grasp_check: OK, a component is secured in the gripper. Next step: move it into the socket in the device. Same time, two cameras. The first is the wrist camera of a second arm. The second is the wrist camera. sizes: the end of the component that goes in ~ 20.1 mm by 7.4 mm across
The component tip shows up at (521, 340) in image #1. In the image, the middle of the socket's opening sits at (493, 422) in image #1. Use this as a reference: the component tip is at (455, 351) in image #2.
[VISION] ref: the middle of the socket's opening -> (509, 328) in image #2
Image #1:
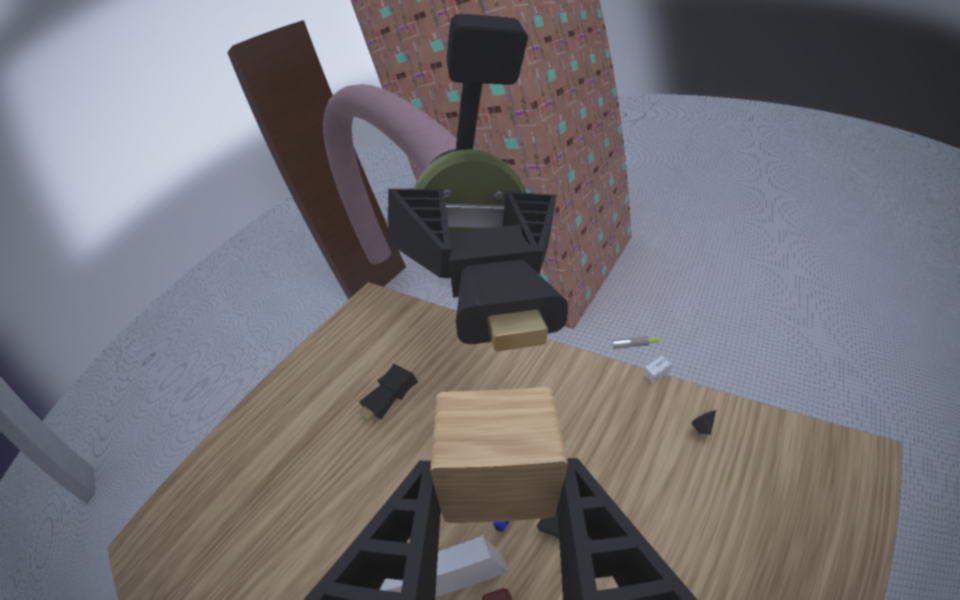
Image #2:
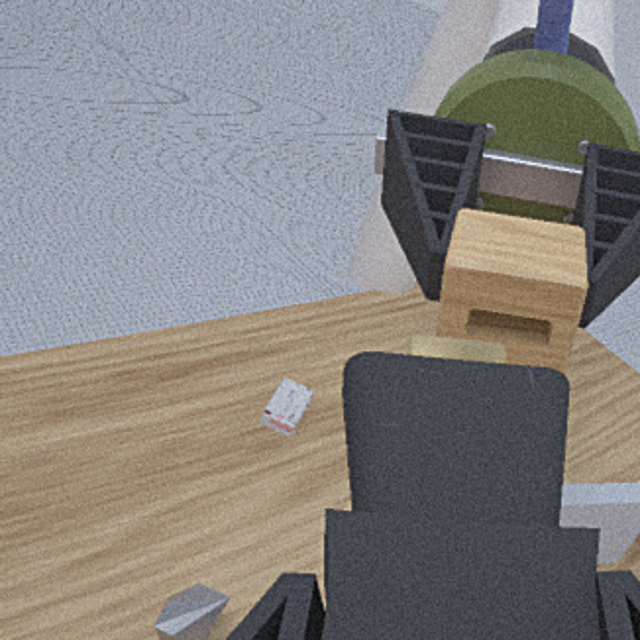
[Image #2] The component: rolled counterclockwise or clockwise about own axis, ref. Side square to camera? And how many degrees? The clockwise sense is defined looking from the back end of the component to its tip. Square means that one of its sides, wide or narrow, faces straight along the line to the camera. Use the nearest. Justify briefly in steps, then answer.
Across its tip, its midline runs from (409, 347) to (500, 356)
Square to the camera, that would run from (409, 352) to (501, 351)
So it's rolled about 8° clockwise
So: 8 degrees clockwise
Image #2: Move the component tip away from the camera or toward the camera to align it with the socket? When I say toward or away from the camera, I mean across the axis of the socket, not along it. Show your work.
Image #2: tip at (455, 351), socket at (509, 328)
Image #1: tip at (521, 340), socket at (493, 422)
Let g be the gap along the axis, d the offset away from image #2's camera, and s the offset to the right in image #2
s ≈ -11.2 mm
In image #2 it looks 6.1 mm out along the axis: 0.59 g + 0.81 d + 0.04 s = 6.1
In image #1 it looks 28.2 mm out along the axis: 0.78 g - 0.63 d + 0.03 s = 28.2
Solving: g = 27.1 mm, d = -11.7 mm
So: away
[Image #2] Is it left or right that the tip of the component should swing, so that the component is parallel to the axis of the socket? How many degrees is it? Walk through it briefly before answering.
Tip at (455, 351)
50 mm back along its center line: (456, 551)
If it were straight, that would be at (416, 542)
The difference has a component of 41.1 px right
At about 6.33 px/mm, that's 41.1 / 6.33 = 6.5 mm
Its back end leans asin(6.5 / 50) = 7° that way, so its tip points left
So: 7 degrees right
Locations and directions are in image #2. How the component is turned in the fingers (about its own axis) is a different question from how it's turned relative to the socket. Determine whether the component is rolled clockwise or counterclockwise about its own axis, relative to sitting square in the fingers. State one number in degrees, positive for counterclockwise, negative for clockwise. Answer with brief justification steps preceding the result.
Across its tip, its midline runs from (409, 347) to (500, 356)
Square in the fingers, that would run from (409, 352) to (501, 351)
So it's rolled about 8° clockwise
So: -8
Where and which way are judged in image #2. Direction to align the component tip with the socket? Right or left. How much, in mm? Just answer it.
11.2 mm right
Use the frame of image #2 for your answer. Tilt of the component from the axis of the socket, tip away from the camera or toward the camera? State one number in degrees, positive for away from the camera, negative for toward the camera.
-1
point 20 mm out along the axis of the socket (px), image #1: (490, 379)
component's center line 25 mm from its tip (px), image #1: (506, 303)
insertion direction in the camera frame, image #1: [0.02, 0.54, -0.84]
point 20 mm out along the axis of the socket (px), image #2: (503, 380)
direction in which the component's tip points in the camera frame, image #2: [0.03, -0.53, 0.85]
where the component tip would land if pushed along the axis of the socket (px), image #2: (469, 281)
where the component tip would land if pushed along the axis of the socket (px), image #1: (530, 396)
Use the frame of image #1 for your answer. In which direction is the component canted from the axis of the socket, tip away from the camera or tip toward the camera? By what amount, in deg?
1 degree toward
